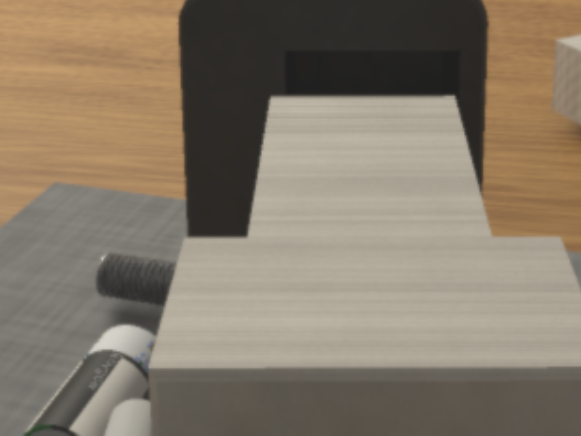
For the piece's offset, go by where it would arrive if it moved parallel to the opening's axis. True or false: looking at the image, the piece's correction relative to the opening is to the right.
True
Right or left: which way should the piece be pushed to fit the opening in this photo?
It should be pushed to the right.
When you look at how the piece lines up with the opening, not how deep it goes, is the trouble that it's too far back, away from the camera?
No
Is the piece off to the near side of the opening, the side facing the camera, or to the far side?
near
